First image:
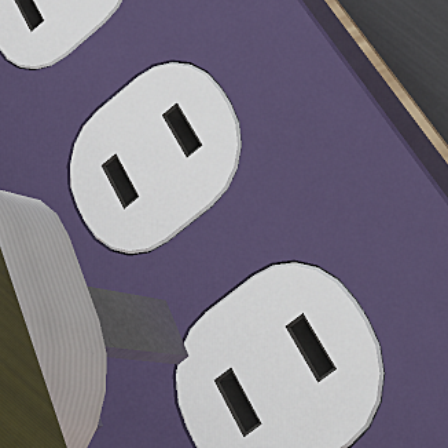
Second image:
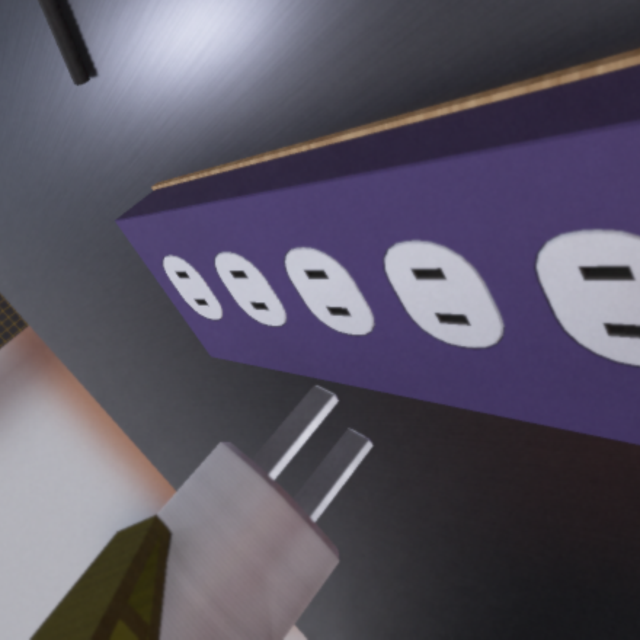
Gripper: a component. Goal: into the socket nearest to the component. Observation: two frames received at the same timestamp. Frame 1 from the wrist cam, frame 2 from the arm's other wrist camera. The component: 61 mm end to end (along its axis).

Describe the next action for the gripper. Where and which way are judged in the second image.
Swing the component's rear end 4° to the right and 11° nearer to the camera, pivoting on its tip. Move the component 2.4 mm to the right and 2.3 mm nearer to the camera. Then push it straight in.
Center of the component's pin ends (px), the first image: (132, 366)
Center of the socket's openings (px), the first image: (273, 374)
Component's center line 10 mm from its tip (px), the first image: (66, 360)
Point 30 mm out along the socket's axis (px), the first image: (164, 394)
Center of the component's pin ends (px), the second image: (344, 413)
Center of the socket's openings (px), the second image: (440, 296)
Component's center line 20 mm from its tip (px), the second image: (274, 501)
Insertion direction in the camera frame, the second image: [0.62, -0.57, 0.55]
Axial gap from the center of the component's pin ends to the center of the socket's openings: 34.0 mm
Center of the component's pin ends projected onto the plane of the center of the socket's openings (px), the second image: (427, 295)
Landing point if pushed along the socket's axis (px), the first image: (261, 350)

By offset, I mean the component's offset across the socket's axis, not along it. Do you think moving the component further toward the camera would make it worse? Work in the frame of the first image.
No
